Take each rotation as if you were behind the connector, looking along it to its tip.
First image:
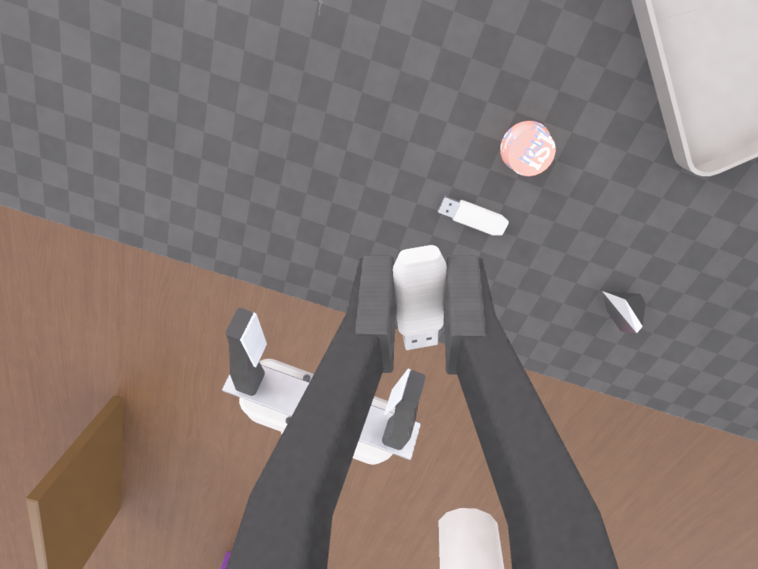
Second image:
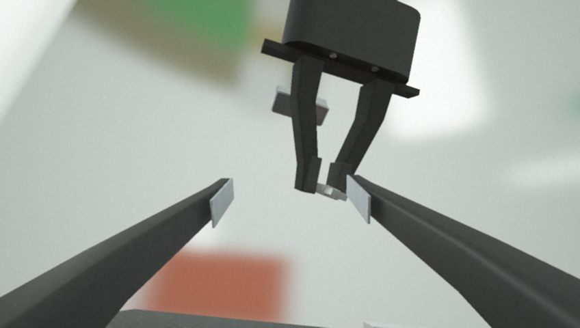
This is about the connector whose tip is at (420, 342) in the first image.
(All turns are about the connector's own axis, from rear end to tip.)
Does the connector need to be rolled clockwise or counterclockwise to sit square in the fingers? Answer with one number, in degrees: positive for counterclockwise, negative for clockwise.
-12

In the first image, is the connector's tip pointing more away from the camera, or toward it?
away
